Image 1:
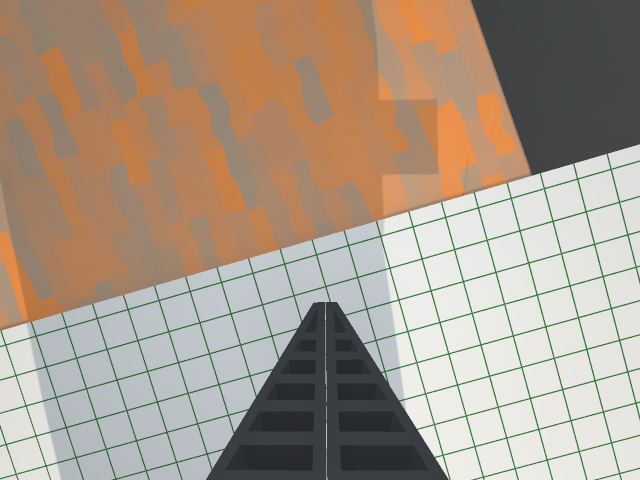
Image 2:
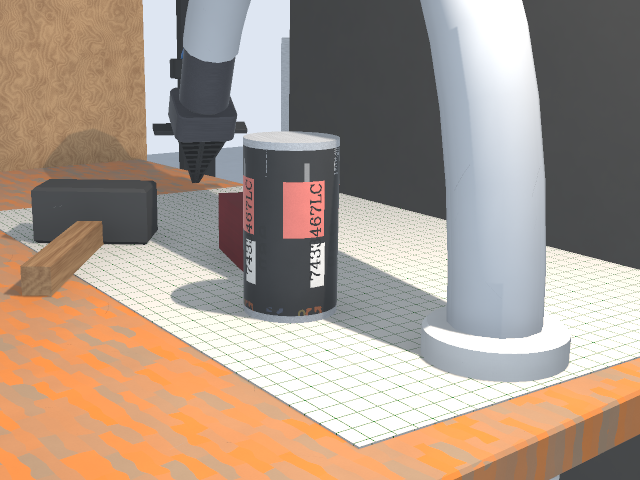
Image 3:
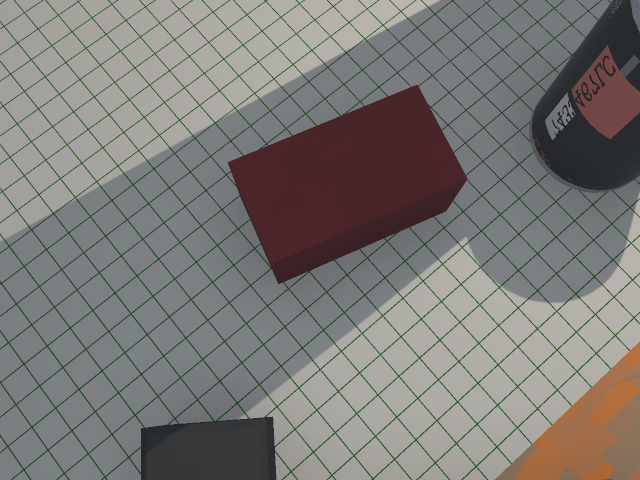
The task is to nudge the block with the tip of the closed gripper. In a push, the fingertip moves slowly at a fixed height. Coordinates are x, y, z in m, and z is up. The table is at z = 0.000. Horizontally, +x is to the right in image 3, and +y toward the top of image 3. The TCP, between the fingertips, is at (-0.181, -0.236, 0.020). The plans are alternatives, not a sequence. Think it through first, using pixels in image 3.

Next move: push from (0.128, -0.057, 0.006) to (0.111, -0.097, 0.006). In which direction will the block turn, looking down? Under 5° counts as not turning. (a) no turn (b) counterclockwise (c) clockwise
Center of mass: (345, 188)
Path: (390, 95) to (359, 163)
The line of the push goes through the center of mass.
The fingertip meets that side 47° from head-on, so it slides along it, and the force ends up left of the center of mass.
That turns it clockwise.
Answer: c

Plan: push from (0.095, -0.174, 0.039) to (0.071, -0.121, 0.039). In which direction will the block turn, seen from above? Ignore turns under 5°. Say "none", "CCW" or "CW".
Center of mass: (345, 188)
Path: (331, 298) to (279, 185)
Looking along the push, its line passes 0.030 m left of the center of mass.
Pushing on the left turns it clockwise.
Answer: CW

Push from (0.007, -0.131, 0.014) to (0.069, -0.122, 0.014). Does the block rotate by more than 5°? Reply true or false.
Center of mass: (345, 188)
Path: (154, 220) to (278, 204)
The line of the push goes through the center of mass.
That leaves almost no lever to turn it.
Answer: false
